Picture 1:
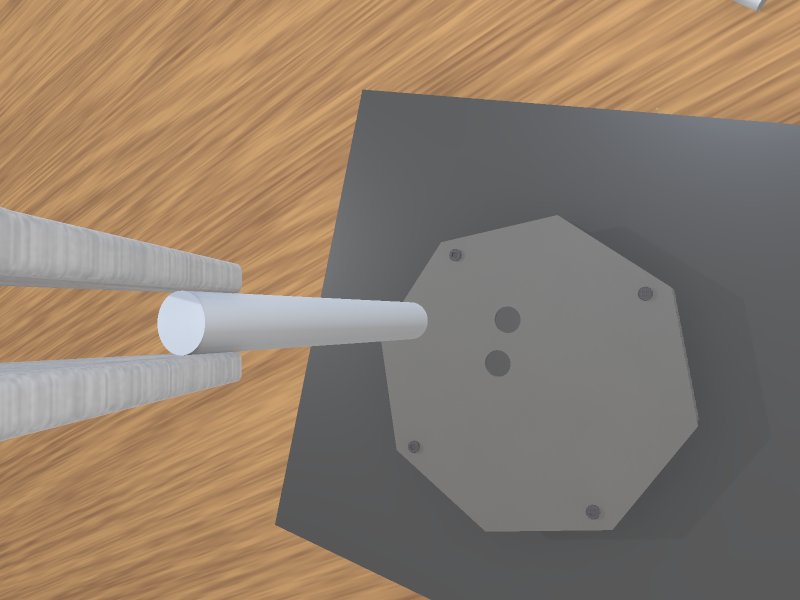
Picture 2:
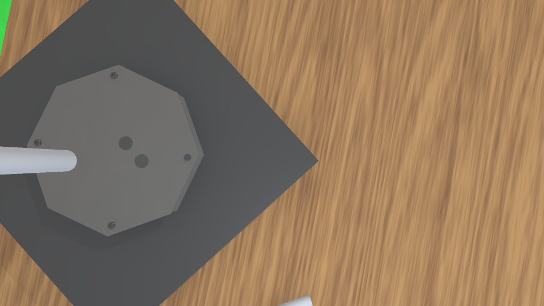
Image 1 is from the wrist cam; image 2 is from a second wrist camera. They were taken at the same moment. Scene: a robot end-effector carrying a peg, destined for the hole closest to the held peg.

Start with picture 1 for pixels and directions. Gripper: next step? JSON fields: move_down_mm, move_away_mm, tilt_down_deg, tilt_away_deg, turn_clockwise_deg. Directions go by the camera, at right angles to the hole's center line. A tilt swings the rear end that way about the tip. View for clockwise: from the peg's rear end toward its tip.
{"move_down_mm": -0.1, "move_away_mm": -0.1, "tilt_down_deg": 0, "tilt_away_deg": 0, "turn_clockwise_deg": 0}
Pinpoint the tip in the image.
(410, 320)
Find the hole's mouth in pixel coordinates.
(507, 319)
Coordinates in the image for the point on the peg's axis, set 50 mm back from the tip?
(290, 321)
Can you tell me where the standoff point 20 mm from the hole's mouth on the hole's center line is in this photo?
(490, 319)
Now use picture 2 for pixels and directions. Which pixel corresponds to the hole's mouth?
(141, 161)
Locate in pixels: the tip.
(66, 160)
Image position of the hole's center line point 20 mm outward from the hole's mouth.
(129, 161)
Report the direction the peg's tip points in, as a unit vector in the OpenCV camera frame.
[-0.01, 0.03, 1.00]
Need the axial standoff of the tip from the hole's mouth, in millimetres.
82.5 mm
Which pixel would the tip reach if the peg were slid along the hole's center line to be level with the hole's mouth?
(141, 160)
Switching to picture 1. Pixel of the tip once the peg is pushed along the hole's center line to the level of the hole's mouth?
(507, 320)
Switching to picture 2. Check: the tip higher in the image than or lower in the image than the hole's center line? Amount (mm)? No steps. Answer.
Higher, 0.1 mm
